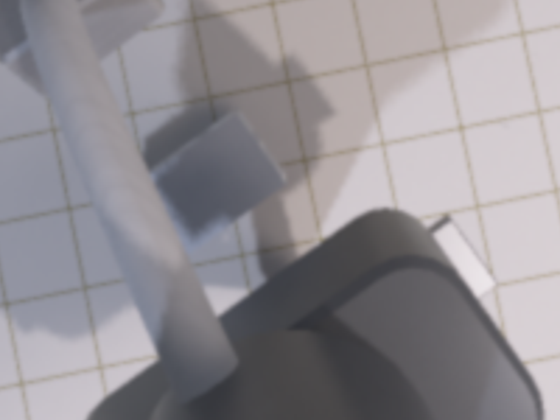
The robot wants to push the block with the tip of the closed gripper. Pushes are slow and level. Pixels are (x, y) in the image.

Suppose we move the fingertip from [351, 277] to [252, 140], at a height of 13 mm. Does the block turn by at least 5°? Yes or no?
Yes

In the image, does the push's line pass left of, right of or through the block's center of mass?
Right of it

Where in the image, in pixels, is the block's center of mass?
[210, 181]

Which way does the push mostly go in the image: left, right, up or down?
up
